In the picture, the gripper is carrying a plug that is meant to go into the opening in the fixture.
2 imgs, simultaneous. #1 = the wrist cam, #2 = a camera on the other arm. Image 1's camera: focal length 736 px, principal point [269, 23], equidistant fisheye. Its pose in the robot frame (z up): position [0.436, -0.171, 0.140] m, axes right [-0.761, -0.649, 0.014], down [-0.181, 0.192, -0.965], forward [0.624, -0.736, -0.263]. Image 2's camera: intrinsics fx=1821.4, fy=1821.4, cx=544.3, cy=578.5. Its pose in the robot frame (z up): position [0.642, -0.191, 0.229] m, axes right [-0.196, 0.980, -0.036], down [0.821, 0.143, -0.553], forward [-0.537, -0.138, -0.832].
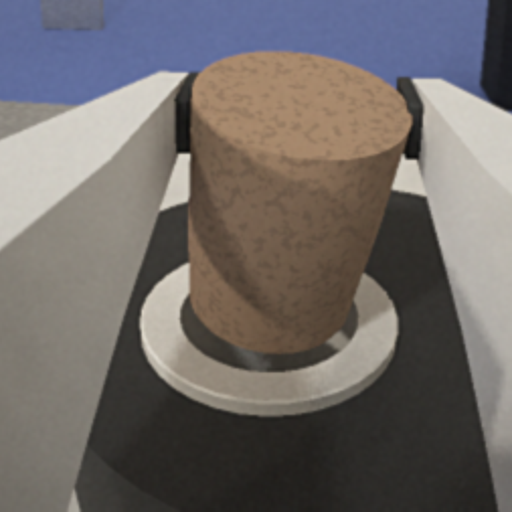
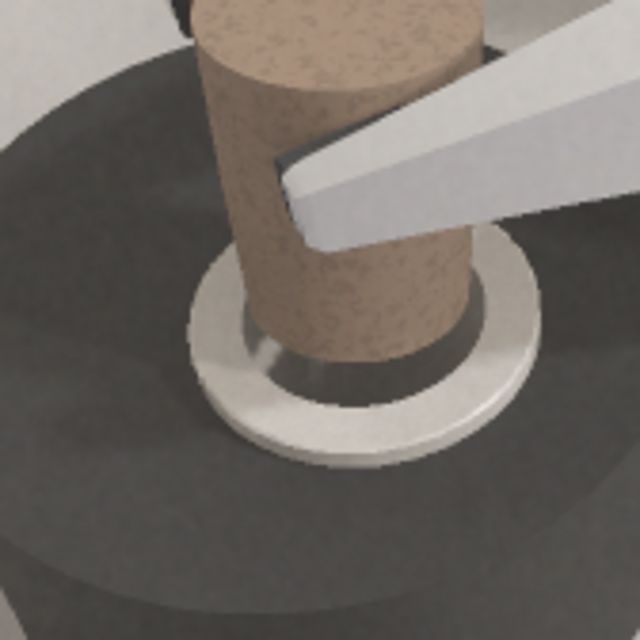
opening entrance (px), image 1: [269, 313]
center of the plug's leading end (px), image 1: [269, 294]
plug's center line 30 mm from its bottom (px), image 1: [295, 143]
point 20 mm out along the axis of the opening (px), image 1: [271, 212]
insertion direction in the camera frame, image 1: [-0.01, 0.96, 0.26]
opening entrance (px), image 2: [364, 311]
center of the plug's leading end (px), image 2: [358, 290]
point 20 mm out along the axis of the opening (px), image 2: [342, 192]
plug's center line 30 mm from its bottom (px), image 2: [342, 71]
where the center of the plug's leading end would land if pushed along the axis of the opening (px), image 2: [362, 312]
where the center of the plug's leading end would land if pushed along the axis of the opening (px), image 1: [269, 312]

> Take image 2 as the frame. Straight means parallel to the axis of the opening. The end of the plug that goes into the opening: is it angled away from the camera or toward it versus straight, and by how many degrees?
Toward the camera, 8.3°

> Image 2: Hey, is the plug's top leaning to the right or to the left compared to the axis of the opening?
right

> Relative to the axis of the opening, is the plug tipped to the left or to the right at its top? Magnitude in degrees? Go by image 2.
right, 4.7°
